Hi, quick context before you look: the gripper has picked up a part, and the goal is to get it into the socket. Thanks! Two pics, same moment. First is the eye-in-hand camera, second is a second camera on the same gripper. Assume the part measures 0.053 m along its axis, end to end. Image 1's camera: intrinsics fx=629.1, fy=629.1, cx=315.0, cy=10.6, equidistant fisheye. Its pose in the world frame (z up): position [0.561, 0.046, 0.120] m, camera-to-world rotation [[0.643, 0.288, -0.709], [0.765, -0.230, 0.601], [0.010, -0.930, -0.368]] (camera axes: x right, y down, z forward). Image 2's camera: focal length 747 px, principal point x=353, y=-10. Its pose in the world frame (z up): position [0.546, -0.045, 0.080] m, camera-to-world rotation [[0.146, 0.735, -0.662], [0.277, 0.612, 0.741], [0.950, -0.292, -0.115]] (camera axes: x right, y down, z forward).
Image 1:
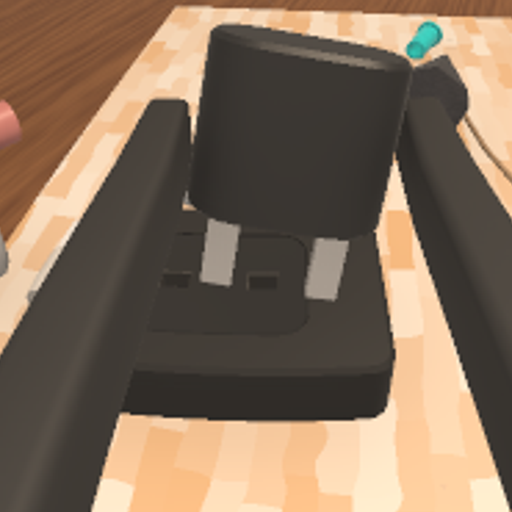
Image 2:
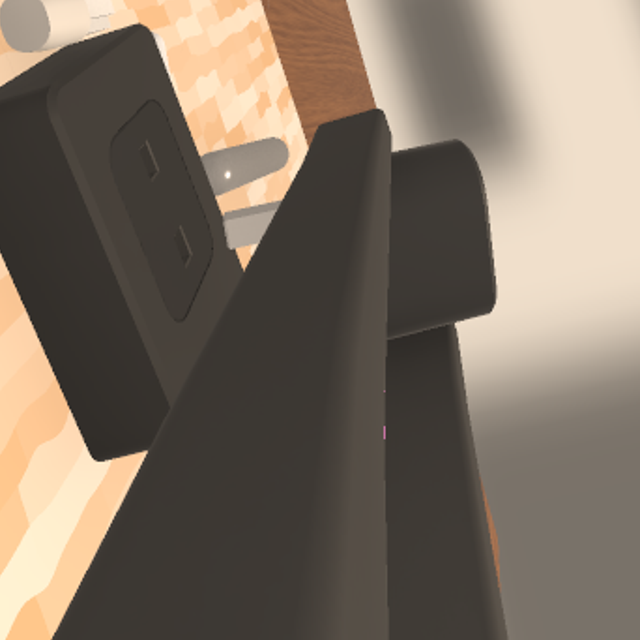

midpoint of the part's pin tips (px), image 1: x=267, y=288
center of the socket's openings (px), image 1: x=219, y=280
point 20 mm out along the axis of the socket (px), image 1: x=212, y=220
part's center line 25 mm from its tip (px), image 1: x=287, y=182
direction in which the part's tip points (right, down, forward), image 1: [-0.18, 0.98, 0.09]
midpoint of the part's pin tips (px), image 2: x=233, y=280
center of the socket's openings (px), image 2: x=166, y=204
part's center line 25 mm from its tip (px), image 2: x=351, y=253
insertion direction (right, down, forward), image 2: [-0.95, 0.29, 0.11]
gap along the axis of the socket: 15.7 mm
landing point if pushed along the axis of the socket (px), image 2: x=163, y=299
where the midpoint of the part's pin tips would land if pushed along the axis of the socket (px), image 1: x=270, y=334
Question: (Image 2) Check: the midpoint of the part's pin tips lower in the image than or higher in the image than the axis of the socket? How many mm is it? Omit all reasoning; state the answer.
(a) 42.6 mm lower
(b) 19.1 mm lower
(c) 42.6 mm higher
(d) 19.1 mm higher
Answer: b
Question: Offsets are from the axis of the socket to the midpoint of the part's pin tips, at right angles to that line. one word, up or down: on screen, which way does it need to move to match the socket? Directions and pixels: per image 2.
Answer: up
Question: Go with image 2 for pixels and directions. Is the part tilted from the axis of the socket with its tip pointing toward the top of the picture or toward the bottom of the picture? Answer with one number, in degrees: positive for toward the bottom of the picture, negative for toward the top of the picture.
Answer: -3
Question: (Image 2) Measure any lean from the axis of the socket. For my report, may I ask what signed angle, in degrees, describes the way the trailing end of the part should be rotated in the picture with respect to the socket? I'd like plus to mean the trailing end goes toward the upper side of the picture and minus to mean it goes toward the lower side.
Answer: +3°
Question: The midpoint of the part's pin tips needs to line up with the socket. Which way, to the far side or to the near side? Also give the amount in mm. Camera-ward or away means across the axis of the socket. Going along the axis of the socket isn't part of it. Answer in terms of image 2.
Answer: far side, 10.1 mm
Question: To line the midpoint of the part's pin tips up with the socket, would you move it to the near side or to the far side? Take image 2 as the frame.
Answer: far side
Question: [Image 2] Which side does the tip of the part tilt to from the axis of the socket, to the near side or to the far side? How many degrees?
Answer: near side, 19°
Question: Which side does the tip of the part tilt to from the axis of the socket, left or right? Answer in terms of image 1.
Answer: left
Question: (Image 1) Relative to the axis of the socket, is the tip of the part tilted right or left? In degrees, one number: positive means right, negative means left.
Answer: -12
